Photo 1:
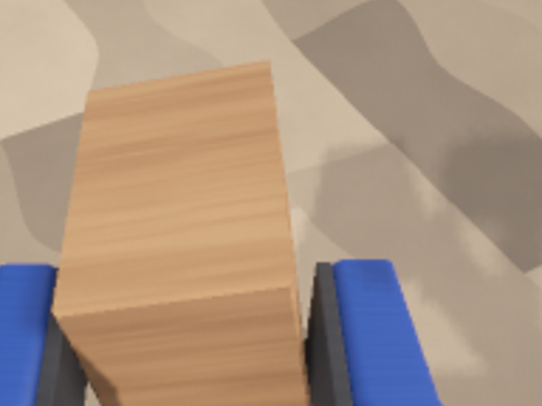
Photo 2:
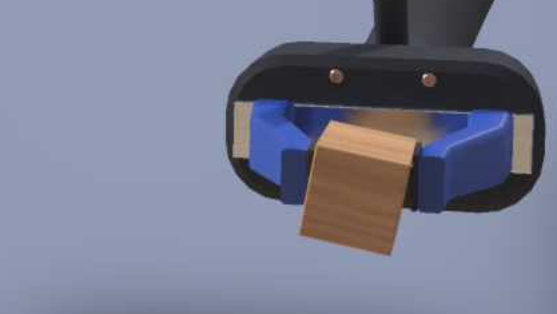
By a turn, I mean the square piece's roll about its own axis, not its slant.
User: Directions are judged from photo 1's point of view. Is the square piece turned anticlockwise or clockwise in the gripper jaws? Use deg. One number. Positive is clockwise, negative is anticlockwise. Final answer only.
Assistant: -10
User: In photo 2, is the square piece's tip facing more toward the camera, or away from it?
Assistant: Toward
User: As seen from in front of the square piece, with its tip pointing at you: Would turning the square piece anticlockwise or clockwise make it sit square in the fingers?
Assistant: Anticlockwise
